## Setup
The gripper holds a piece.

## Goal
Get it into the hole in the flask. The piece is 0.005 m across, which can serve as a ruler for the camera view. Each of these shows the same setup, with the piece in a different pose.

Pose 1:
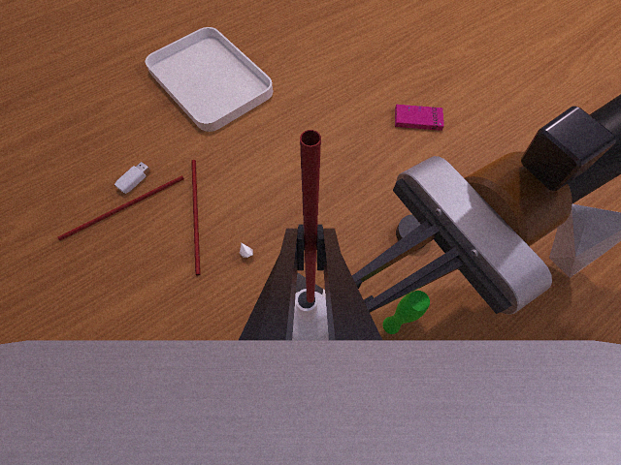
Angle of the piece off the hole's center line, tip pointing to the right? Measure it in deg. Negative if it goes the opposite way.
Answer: 0
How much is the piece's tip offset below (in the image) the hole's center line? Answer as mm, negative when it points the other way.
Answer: -0.1
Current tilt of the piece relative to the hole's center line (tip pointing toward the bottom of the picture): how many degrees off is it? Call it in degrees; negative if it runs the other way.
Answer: 0
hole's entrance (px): (306, 299)
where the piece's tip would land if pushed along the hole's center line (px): (310, 299)
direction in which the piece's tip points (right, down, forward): [0.00, 0.42, 0.91]

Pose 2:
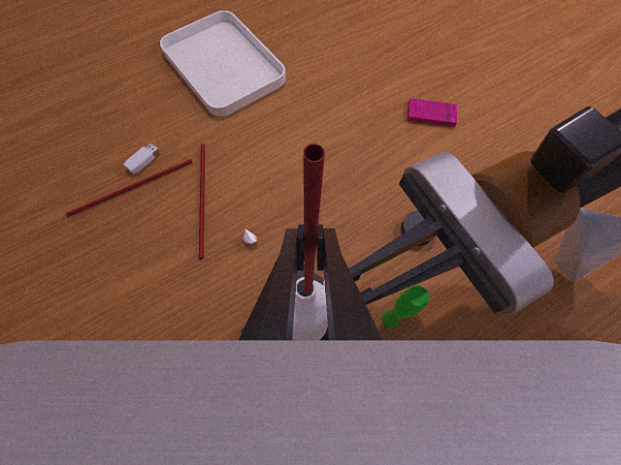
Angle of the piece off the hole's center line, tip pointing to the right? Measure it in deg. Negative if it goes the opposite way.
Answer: -1
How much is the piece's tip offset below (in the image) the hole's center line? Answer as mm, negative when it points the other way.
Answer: 1.4
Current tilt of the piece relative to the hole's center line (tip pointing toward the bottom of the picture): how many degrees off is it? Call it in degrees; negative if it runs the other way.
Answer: -2
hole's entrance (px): (305, 287)
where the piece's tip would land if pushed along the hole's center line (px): (308, 290)
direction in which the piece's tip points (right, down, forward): [-0.01, 0.36, 0.93]

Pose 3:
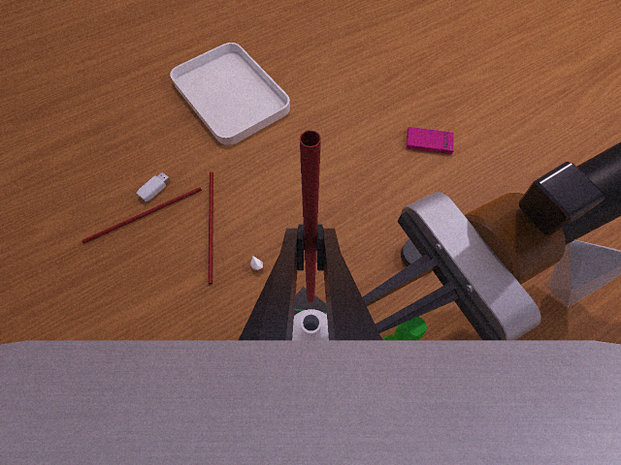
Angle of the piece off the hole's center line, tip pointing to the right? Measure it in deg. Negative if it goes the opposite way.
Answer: 0
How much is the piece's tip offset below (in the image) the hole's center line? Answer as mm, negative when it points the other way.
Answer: -9.6
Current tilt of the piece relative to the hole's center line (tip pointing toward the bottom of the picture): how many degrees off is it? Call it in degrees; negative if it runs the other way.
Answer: 0
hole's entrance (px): (311, 322)
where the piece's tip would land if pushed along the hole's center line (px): (310, 308)
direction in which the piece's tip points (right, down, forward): [0.00, 0.42, 0.91]

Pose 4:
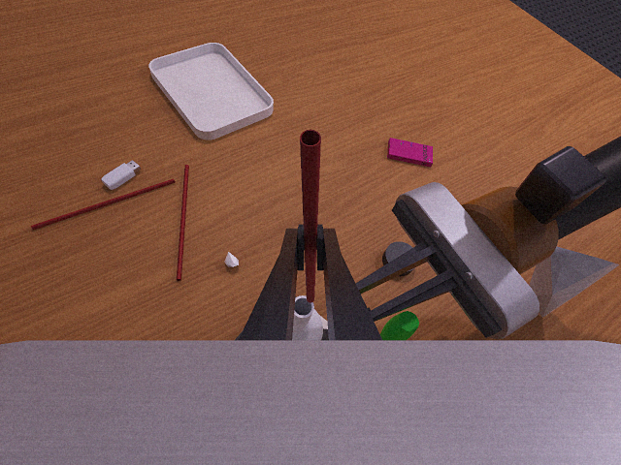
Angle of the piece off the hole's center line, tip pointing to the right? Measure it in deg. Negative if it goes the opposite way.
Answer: 5
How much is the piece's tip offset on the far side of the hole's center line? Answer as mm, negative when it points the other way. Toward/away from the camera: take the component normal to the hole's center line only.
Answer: 6.1
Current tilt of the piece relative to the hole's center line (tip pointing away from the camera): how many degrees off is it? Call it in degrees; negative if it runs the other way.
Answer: 7
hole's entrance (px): (302, 306)
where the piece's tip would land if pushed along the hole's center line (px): (310, 299)
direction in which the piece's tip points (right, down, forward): [0.00, 0.42, 0.91]

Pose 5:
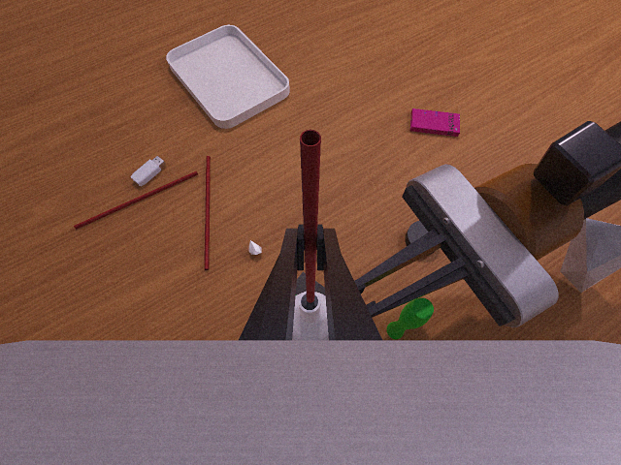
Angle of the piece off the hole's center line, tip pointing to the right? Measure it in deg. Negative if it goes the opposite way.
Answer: -1
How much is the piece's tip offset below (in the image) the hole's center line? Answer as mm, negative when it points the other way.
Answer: -0.4
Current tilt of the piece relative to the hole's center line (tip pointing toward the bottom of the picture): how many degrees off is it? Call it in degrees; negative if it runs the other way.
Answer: 0
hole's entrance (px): (309, 301)
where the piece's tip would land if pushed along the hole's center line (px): (310, 300)
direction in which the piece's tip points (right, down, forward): [0.00, 0.42, 0.91]

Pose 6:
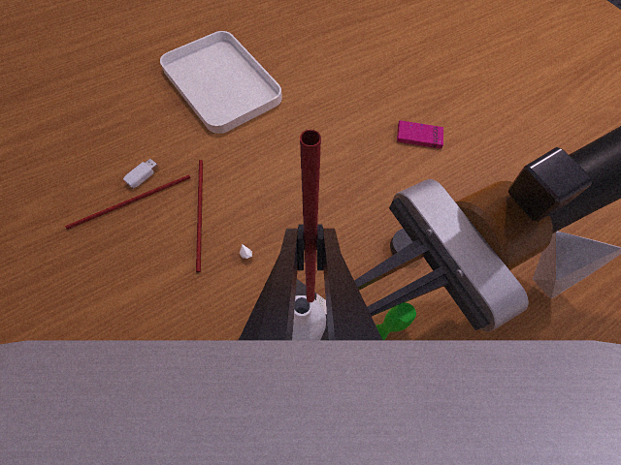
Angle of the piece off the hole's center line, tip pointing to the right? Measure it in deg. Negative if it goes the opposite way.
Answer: 2
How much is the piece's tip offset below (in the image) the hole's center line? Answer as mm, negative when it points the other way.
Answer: 0.7
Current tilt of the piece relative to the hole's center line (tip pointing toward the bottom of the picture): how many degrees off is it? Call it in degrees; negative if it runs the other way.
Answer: 0
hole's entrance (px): (301, 305)
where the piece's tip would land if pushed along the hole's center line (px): (309, 306)
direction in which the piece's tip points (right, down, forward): [0.00, 0.42, 0.91]

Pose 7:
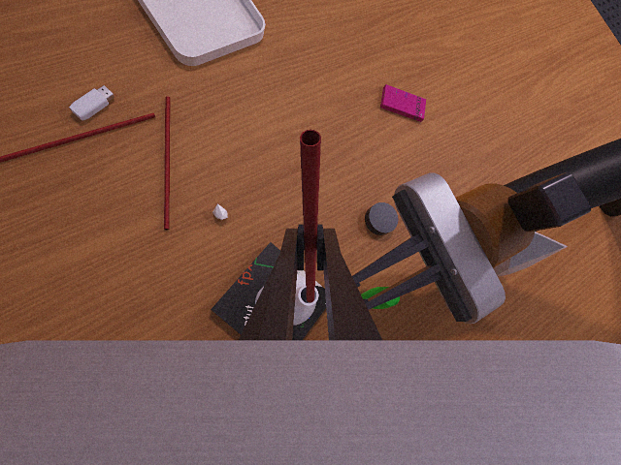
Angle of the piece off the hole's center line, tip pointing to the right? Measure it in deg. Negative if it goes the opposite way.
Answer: 15
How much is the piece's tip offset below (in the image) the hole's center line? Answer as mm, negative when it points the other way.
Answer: 3.4
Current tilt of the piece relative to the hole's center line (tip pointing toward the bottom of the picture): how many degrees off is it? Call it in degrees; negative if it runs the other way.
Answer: 11
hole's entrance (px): (308, 295)
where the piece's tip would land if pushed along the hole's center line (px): (303, 300)
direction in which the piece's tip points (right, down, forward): [0.00, 0.42, 0.91]

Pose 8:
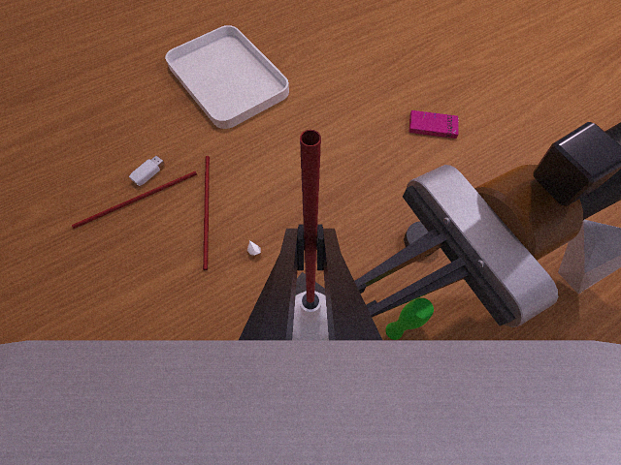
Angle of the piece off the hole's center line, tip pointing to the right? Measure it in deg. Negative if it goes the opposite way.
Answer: 0
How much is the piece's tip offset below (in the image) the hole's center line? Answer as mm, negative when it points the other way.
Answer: 0.0
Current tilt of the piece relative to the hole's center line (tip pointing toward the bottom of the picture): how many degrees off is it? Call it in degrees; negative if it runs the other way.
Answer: 0
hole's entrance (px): (310, 300)
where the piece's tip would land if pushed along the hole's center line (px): (310, 300)
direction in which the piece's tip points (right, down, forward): [0.00, 0.42, 0.91]
